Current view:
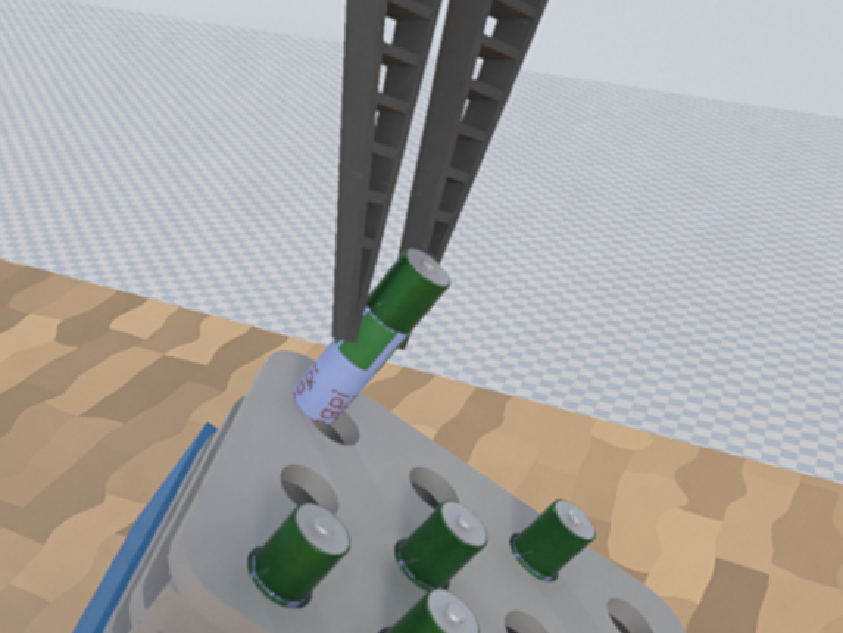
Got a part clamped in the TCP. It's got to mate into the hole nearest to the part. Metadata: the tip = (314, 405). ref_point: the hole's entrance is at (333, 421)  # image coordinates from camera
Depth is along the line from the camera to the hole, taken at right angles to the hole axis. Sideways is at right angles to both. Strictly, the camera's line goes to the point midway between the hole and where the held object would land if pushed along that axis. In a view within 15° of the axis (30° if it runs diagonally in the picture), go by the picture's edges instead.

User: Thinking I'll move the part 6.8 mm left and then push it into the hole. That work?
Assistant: No. That move goes the wrong way. Move the part 6.8 mm right. Then guide it straight in.
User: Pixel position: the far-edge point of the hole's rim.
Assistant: (343, 409)
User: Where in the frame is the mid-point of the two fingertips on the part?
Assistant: (368, 344)
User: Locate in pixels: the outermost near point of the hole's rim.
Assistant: (323, 434)
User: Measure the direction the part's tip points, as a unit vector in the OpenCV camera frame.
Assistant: [-0.52, 0.67, 0.53]
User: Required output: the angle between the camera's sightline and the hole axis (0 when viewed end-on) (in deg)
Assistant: 60 degrees
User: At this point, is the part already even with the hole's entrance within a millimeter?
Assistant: yes
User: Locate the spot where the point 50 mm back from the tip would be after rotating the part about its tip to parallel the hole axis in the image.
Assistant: (426, 266)
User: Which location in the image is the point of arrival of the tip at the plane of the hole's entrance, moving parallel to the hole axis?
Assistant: (314, 405)
